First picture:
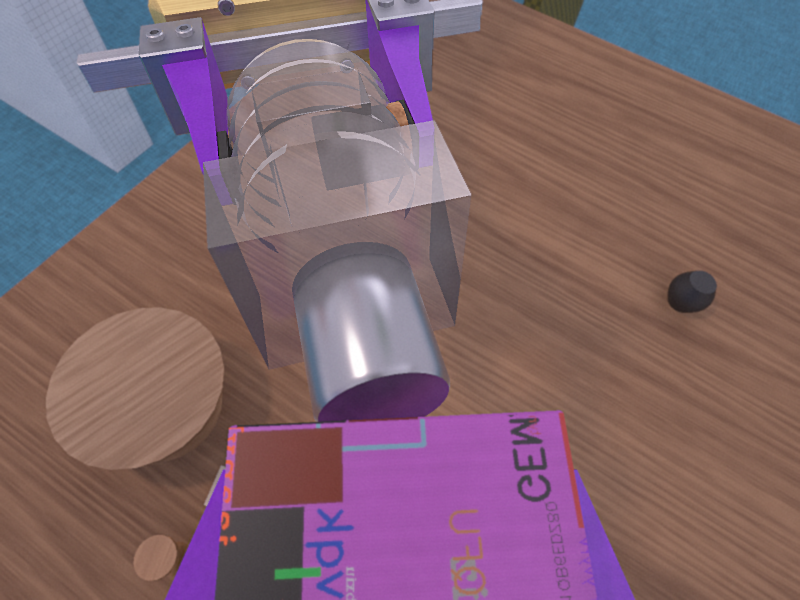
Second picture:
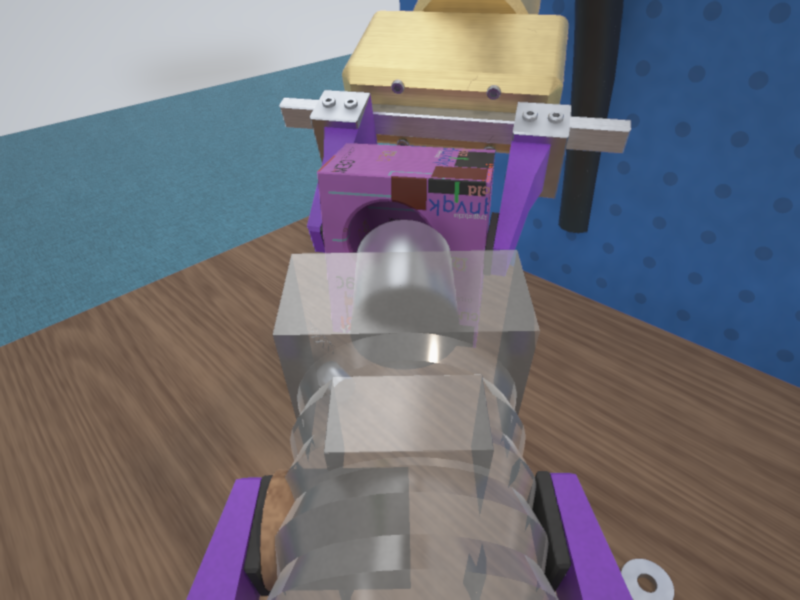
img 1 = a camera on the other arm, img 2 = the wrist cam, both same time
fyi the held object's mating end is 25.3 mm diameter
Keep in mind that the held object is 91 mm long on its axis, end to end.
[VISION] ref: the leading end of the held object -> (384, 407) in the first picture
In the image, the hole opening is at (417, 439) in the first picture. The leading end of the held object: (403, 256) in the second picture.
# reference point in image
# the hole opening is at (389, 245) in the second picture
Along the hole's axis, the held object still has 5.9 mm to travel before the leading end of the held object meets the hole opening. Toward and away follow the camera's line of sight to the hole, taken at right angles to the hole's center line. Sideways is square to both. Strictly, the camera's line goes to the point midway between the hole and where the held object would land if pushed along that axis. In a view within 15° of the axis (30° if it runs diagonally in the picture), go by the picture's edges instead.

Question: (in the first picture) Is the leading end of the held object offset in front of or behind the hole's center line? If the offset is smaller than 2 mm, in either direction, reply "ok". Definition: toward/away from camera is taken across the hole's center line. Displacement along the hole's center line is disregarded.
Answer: ok
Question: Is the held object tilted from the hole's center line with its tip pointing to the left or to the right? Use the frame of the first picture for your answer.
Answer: right
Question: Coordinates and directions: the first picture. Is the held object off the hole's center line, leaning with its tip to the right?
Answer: yes
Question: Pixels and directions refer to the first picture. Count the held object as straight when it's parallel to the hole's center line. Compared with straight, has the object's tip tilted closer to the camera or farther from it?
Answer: Closer to the camera.
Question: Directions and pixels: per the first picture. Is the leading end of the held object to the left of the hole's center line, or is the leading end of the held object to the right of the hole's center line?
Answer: left
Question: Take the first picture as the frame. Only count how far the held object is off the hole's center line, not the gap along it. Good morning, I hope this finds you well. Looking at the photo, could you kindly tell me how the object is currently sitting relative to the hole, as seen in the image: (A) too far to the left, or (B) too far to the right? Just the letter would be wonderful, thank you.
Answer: A
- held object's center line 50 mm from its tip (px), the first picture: (334, 212)
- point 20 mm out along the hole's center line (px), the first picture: (410, 331)
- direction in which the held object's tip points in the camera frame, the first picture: [0.25, 0.79, -0.56]
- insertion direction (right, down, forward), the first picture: [0.05, 0.91, -0.41]
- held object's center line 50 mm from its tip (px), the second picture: (407, 414)
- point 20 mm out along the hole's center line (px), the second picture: (371, 280)
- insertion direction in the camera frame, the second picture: [0.20, -0.53, 0.83]
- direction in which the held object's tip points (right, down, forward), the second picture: [-0.01, -0.69, 0.72]
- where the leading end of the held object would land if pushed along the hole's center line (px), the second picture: (407, 247)
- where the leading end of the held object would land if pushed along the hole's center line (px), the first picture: (386, 441)
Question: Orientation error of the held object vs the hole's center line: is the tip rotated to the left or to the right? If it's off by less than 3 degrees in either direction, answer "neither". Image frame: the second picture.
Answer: left
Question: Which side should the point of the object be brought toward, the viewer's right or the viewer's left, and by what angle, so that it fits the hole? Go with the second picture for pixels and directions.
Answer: The viewer's right, 15°
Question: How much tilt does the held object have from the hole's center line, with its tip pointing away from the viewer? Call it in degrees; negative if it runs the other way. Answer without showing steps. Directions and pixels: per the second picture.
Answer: -6
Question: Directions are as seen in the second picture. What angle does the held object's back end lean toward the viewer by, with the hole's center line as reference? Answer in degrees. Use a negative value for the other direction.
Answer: -6
